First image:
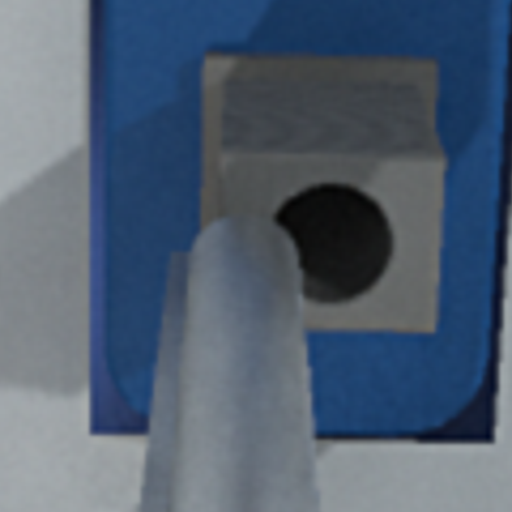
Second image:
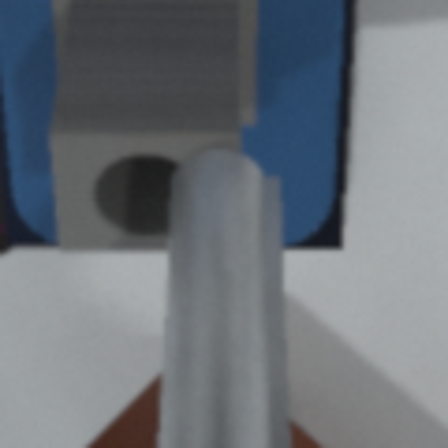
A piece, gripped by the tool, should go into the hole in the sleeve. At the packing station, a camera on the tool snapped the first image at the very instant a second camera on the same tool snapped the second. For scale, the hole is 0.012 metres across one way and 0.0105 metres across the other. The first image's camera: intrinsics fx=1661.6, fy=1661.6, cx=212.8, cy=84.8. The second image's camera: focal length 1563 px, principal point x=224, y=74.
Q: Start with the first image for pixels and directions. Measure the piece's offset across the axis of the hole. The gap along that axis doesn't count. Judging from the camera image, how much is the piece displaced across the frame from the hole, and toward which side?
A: 7.2 mm toward the left
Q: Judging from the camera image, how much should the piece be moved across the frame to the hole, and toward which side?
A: 7.2 mm toward the right
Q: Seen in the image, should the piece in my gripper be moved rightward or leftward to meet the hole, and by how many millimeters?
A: Rightward, 7.2 mm
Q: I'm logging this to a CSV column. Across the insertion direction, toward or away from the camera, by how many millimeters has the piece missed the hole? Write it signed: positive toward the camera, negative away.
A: -1.2
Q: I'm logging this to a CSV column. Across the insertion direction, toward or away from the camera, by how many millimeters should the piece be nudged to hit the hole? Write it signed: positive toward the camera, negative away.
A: 1.2
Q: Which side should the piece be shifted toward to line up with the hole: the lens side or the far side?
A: the lens side
